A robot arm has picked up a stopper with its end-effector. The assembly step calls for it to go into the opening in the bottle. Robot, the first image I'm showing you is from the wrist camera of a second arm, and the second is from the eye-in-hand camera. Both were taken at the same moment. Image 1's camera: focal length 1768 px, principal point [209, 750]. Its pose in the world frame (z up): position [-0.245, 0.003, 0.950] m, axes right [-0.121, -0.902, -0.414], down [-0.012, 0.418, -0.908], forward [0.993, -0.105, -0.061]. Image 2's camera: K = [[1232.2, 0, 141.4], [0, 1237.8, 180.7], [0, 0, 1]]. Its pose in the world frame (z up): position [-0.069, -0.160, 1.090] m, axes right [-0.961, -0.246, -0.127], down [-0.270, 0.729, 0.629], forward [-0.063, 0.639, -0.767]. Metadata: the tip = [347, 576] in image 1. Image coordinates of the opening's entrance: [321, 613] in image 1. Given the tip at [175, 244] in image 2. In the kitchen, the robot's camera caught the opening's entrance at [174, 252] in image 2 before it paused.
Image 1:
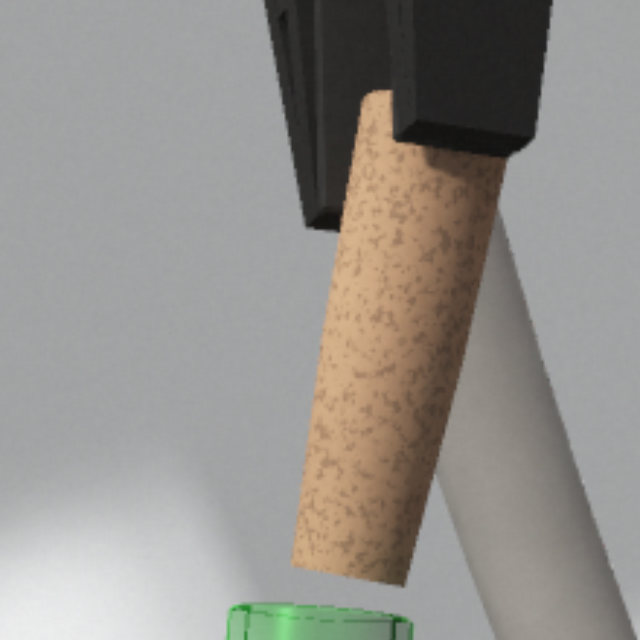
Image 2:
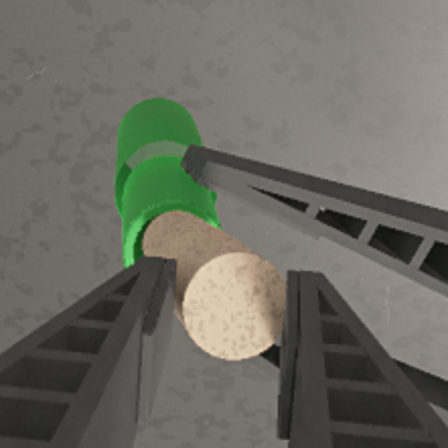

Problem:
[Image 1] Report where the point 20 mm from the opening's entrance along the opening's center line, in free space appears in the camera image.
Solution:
[339, 390]
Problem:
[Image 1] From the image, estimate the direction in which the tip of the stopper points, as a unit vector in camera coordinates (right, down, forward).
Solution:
[-0.19, 0.98, 0.12]
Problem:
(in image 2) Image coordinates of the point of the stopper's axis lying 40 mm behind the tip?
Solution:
[235, 305]
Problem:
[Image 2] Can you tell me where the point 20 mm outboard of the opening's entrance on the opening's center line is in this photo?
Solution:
[179, 287]
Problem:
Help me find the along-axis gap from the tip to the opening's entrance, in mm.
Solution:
3.6 mm
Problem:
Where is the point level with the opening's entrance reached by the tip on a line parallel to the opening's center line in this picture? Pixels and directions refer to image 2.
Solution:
[175, 238]
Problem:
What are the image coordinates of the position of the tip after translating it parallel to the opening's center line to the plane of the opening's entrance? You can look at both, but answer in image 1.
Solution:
[344, 616]
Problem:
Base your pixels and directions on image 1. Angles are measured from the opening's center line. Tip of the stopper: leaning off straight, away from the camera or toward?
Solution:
Away
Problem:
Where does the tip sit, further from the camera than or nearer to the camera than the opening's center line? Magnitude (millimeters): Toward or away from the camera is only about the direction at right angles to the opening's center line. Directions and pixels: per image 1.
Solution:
further, 1.0 mm
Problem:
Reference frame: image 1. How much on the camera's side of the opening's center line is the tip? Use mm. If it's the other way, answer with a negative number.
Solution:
-1.0
